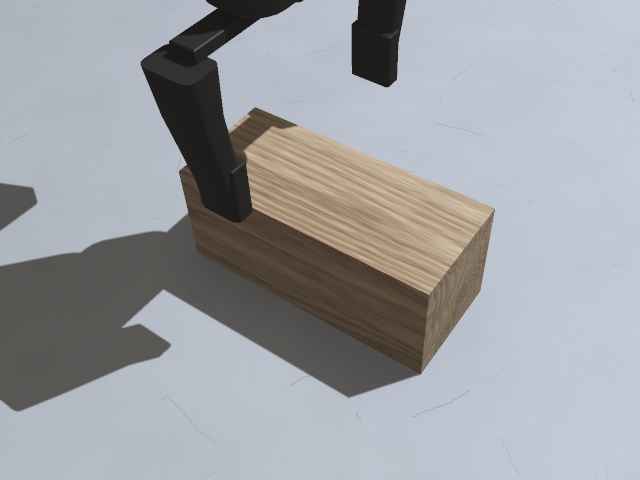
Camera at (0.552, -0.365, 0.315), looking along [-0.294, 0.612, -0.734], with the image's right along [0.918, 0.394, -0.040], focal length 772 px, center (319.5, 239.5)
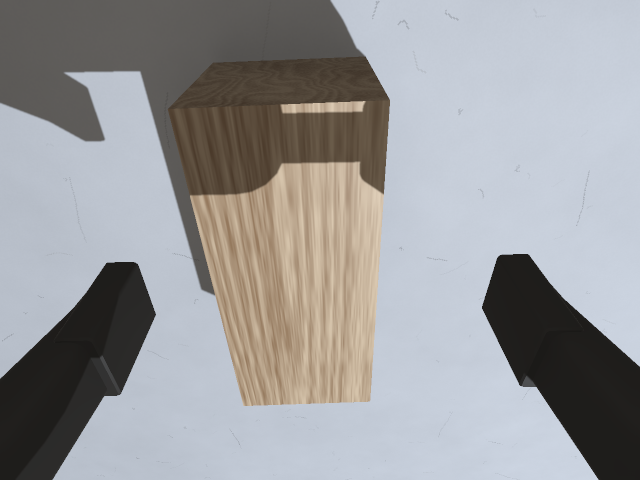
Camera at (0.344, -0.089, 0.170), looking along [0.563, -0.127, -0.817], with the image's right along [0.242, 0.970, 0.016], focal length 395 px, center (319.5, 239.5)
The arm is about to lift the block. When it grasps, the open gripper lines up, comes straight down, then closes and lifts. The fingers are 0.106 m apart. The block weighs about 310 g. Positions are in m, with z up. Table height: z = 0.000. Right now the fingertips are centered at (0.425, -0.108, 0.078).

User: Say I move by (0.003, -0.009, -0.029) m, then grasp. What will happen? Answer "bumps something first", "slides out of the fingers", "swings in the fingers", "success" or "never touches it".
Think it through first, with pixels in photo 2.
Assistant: Open fingertips: (156, 248) and (436, 243)
Their height above the table: 0.049 m
Way in: clear.
The fingers overlap it by 0.012 m from their tips.
Width at the pads: 0.060 m
Once gripped, the pads press on it head-on.
Weight: about 310 g
Center of mass: (298, 247), 0.015 m horizontally from the middle of where it's gripped
The pads can hold that.
Answer: success

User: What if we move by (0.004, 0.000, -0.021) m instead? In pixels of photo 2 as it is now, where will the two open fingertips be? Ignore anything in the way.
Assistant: (173, 259) and (467, 253)

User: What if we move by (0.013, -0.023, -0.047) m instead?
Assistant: (150, 247) and (394, 242)
